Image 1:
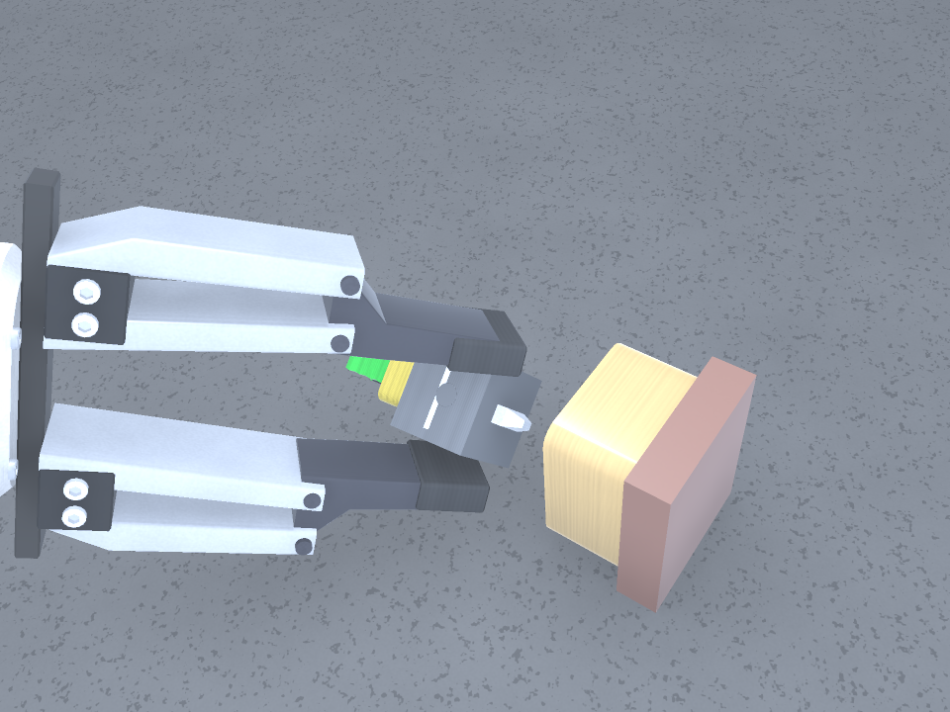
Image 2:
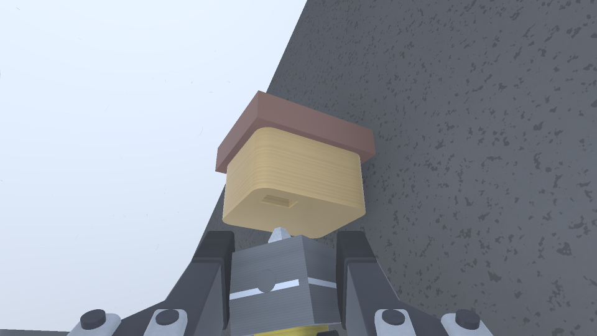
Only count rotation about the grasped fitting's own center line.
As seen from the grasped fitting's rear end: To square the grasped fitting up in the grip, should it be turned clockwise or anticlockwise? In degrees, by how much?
26° clockwise

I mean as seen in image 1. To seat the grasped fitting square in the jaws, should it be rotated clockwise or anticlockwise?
anticlockwise
